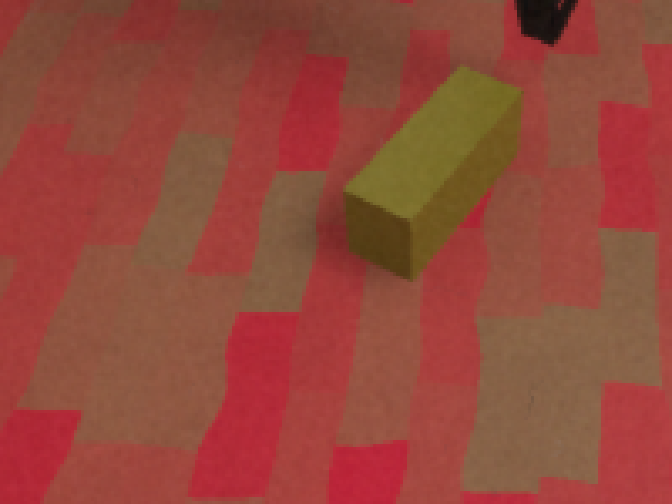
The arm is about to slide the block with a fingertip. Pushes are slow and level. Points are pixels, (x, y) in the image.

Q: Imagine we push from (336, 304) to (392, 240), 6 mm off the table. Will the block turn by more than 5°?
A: No.
